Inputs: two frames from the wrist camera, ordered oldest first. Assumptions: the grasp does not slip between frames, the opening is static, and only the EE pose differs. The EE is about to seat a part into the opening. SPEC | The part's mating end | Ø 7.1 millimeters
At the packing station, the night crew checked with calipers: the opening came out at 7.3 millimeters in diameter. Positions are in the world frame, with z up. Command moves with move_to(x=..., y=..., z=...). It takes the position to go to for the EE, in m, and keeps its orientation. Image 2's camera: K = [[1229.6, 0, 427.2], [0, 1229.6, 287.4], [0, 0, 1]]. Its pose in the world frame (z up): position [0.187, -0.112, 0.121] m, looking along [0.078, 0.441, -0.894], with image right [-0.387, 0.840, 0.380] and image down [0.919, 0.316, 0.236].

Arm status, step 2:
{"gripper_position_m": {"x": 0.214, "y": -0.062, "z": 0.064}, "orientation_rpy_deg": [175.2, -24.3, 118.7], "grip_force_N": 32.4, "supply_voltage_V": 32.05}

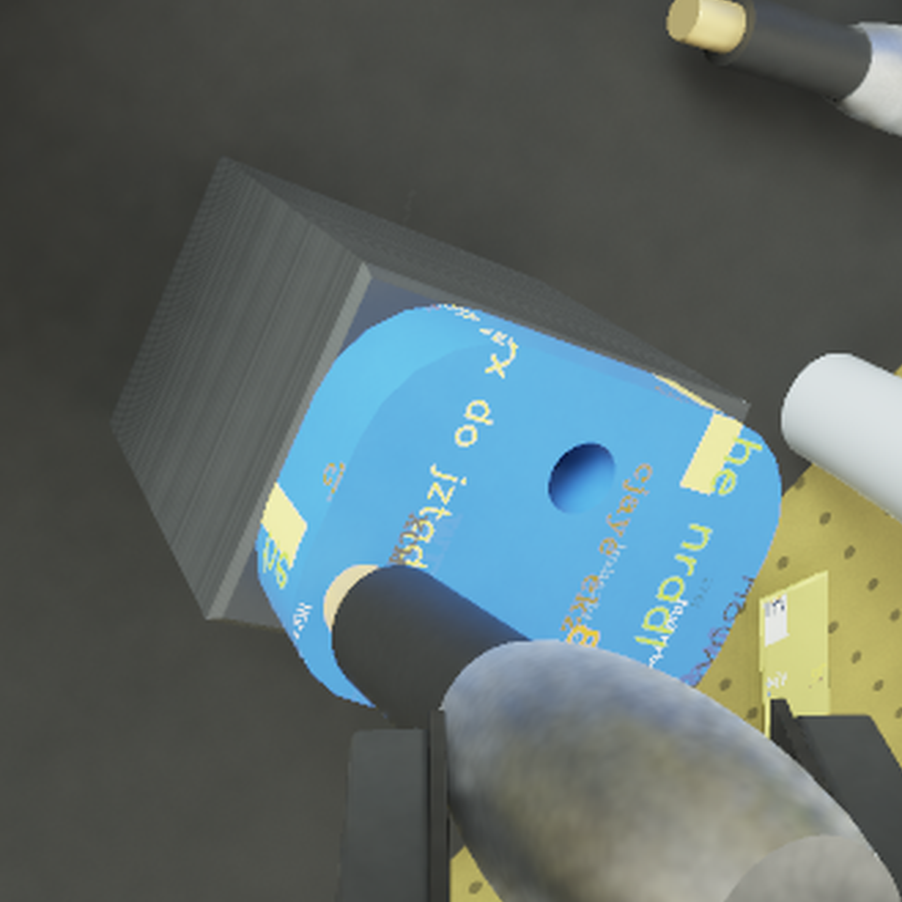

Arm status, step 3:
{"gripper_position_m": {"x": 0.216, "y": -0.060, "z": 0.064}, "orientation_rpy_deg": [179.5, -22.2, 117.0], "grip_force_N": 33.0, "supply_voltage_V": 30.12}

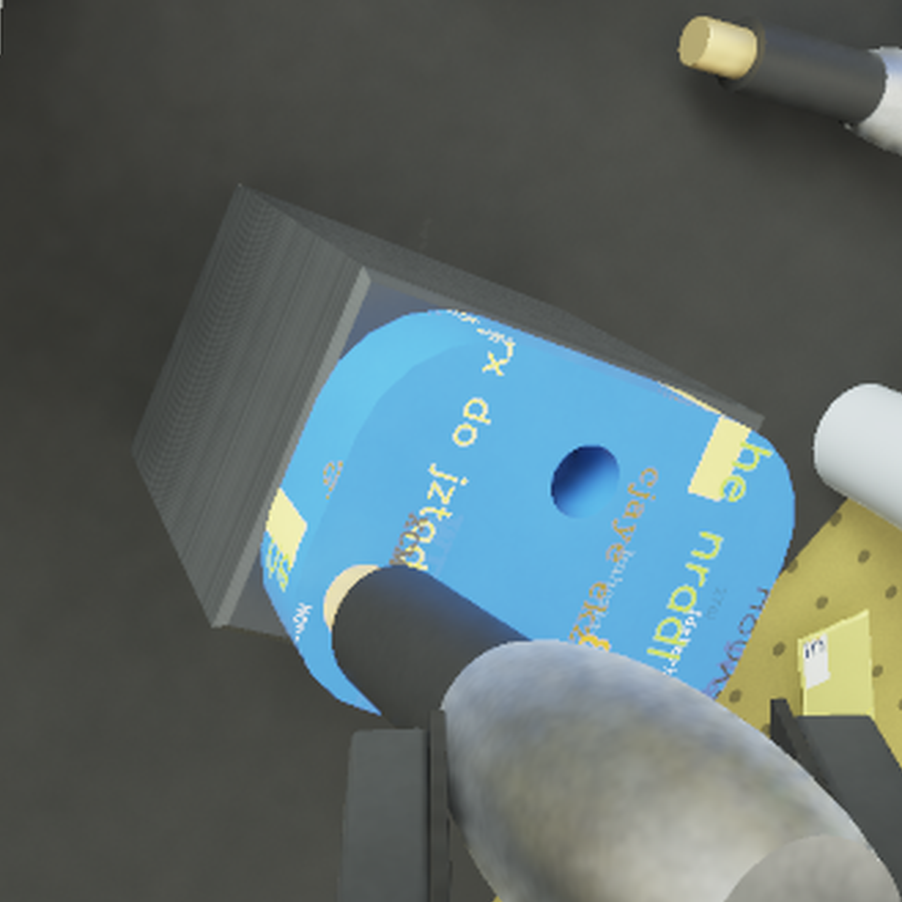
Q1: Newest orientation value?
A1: [179.5, -22.2, 117.0]
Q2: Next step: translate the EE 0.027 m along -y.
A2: move_to(x=0.216, y=-0.087, z=0.064)
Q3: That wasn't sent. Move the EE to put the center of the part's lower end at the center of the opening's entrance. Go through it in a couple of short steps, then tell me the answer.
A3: Now at {"x": 0.216, "y": -0.060, "z": 0.064}
Move by {"x": -0.016, "y": 0.018, "z": -0.001}
x: 0.216 - 0.016 = 0.200
y: -0.060 + 0.018 = -0.042
z: 0.064 - 0.001 = 0.063
So: move_to(x=0.200, y=-0.042, z=0.063)
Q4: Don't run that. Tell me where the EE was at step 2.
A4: {"x": 0.214, "y": -0.062, "z": 0.064}
